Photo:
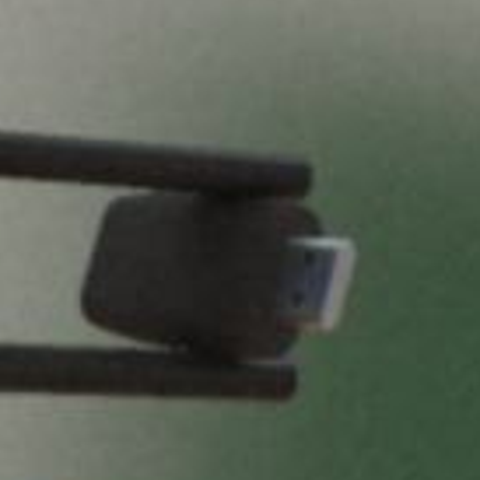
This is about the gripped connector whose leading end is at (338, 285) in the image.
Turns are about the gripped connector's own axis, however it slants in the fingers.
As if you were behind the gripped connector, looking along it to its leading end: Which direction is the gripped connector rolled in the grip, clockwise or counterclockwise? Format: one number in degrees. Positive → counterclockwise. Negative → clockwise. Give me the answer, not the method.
+16

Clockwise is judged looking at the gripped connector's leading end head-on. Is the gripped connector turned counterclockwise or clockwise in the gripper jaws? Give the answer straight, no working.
Clockwise

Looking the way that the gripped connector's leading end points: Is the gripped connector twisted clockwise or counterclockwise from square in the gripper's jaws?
Counterclockwise

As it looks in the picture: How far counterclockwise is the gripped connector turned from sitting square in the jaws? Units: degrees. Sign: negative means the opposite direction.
-16
